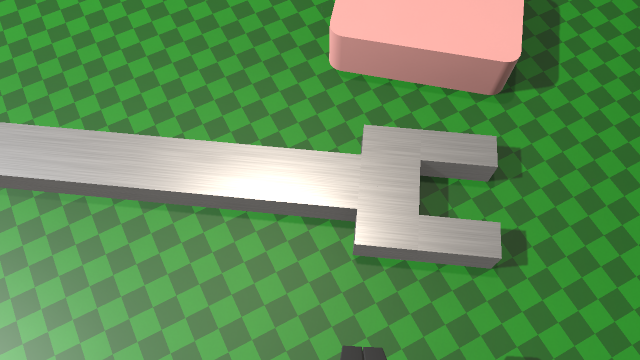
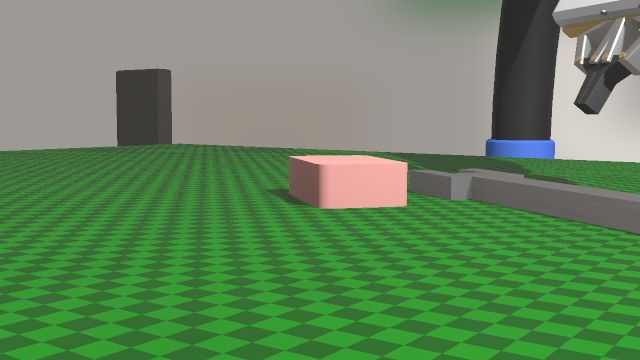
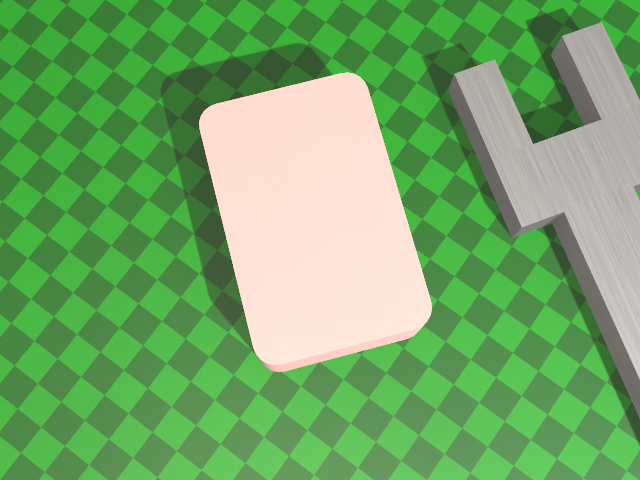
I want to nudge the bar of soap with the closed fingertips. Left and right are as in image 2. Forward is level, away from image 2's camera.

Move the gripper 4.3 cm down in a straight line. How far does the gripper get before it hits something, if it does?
All the way
